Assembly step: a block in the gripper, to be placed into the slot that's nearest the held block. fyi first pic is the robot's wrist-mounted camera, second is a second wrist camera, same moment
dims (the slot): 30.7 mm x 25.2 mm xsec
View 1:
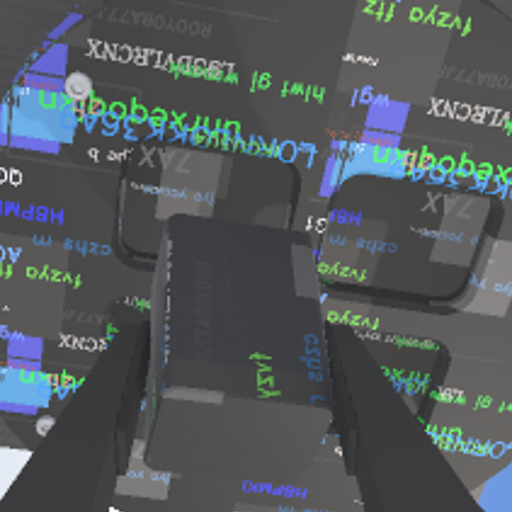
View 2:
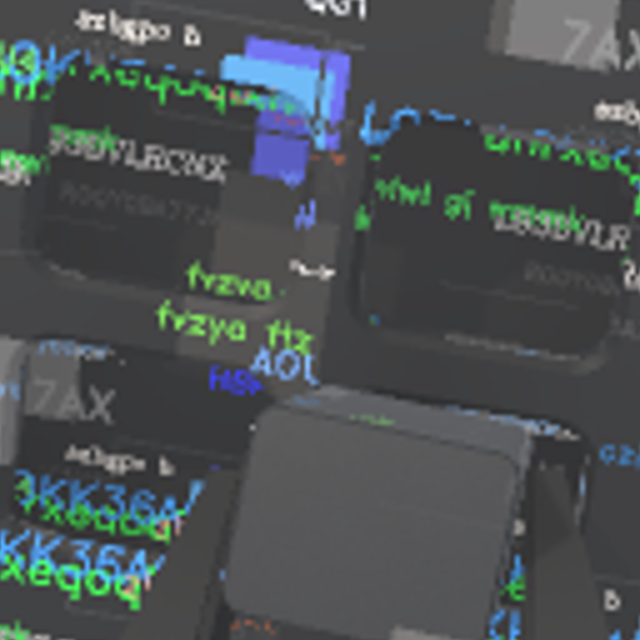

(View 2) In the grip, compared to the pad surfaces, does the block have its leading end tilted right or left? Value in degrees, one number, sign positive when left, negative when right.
-2
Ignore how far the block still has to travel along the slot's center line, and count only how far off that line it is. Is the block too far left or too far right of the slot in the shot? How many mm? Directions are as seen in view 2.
Left, 5.6 mm
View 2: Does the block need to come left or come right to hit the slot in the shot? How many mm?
Right, 5.6 mm
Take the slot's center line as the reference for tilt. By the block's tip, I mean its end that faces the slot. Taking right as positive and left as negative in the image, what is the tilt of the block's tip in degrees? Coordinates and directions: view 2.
3°
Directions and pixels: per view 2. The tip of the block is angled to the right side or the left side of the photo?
It is angled to the right side.
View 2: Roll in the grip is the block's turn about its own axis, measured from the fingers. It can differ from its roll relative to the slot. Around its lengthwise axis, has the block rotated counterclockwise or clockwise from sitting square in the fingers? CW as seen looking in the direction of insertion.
clockwise
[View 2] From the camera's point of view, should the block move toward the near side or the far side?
Toward the far side.
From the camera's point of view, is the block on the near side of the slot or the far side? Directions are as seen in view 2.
The near side.
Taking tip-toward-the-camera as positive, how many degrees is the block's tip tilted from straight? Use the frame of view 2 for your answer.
-14 degrees
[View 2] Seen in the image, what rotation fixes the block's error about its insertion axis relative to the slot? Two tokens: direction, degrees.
anticlockwise 2
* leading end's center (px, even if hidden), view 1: (230, 264)
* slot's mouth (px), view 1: (204, 214)
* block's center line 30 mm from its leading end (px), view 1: (235, 392)
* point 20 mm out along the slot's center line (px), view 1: (203, 265)
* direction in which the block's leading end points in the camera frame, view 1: [-0.02, -0.73, 0.69]
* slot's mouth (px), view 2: (451, 509)
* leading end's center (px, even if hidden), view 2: (407, 492)
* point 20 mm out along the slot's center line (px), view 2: (442, 572)
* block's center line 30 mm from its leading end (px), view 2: (380, 523)
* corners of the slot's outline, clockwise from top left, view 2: (342, 391), (593, 434), (556, 623), (313, 583)
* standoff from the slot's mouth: 9.4 mm
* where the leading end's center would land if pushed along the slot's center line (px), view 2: (412, 466)
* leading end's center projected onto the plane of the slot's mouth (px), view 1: (229, 241)
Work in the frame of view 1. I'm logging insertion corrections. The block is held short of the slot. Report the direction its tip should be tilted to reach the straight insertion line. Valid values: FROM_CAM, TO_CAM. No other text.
FROM_CAM
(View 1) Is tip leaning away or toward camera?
toward
